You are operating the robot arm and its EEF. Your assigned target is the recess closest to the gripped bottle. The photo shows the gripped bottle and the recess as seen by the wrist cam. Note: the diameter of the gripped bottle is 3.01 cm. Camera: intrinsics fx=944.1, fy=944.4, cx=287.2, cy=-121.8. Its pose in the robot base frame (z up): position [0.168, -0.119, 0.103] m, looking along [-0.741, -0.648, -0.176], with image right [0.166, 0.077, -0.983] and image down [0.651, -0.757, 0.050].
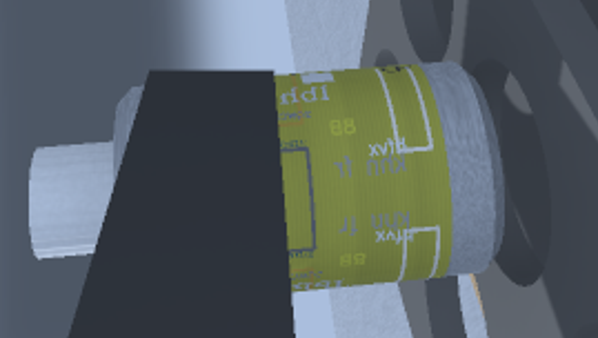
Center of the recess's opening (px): (502, 169)
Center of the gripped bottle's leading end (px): (476, 162)
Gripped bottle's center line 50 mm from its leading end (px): (138, 193)
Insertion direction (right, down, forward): [0.98, -0.05, 0.18]
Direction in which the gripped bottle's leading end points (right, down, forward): [0.99, -0.06, 0.09]
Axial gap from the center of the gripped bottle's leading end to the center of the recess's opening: 2.4 mm
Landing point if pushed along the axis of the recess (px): (491, 161)
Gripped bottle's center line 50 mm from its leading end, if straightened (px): (137, 199)
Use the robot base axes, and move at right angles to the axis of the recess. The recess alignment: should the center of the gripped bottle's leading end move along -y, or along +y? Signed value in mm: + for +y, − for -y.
+2.5
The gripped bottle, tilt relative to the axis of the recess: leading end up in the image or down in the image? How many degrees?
Down, 1°
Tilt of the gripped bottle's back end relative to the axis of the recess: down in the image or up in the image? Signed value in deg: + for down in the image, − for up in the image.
-1
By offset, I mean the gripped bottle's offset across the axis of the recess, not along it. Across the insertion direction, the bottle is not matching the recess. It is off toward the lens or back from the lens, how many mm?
Back from the lens, 3.7 mm.
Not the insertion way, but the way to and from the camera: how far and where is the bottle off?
3.7 mm too far from the camera
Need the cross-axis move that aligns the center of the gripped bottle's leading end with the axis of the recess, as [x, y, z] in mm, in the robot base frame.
[3.0, 2.5, 0.0]
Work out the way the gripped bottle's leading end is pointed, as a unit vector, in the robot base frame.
[0.06, 0.06, -1.00]
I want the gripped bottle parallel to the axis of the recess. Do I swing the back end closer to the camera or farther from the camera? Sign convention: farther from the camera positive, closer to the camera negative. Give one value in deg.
-5
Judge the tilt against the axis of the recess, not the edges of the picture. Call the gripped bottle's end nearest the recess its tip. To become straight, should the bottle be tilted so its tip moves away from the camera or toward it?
It should be tilted so its tip moves away from the camera.
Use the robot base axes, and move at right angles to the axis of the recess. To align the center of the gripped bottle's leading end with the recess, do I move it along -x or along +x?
+x
